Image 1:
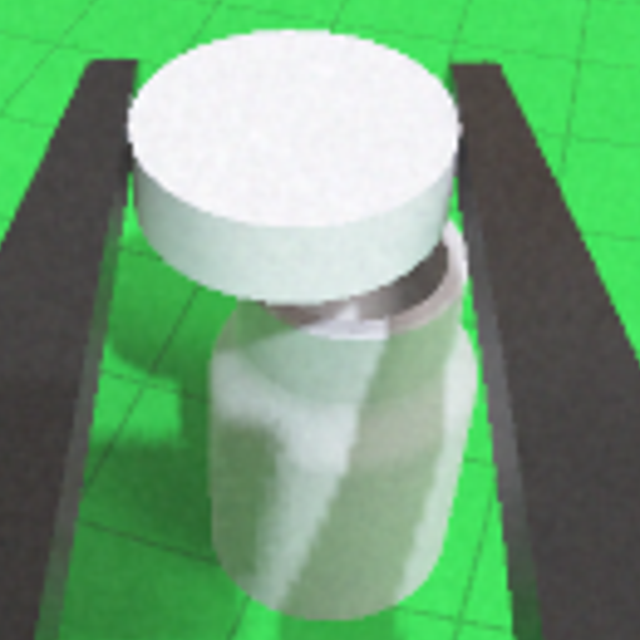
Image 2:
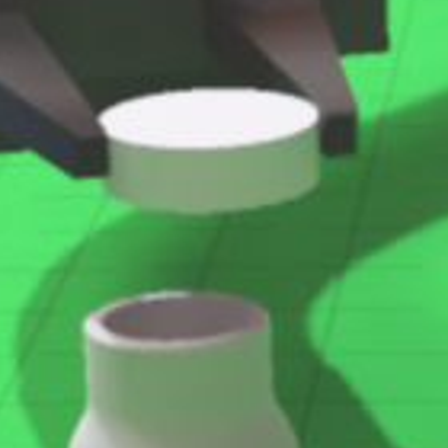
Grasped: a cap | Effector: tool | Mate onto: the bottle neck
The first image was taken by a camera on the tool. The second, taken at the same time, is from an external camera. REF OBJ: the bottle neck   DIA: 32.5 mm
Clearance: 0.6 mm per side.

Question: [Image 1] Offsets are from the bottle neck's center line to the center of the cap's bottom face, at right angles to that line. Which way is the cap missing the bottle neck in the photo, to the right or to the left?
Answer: It's missing it to the left.
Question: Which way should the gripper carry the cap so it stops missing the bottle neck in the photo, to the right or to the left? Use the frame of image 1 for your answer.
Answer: It should carry it to the right.
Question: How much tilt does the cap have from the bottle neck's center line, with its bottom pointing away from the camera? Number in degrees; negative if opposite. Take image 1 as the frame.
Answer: -1
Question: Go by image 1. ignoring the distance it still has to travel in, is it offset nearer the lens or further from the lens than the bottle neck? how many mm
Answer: nearer the lens, 12.1 mm
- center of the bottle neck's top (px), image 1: (353, 253)
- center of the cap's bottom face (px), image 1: (292, 194)
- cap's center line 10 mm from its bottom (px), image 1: (294, 129)
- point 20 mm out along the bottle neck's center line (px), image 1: (361, 141)
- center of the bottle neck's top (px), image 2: (176, 318)
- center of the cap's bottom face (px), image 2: (210, 182)
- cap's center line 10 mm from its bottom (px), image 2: (208, 127)
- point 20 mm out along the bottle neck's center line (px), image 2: (171, 207)
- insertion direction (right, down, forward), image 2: [0.04, 0.94, 0.35]
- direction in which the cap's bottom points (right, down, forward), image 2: [0.04, 0.93, 0.36]
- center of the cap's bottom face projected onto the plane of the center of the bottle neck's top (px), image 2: (215, 295)
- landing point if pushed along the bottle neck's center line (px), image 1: (287, 311)
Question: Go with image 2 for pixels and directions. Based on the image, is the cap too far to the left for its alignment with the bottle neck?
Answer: No
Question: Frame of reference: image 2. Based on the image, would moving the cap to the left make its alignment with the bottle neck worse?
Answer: No
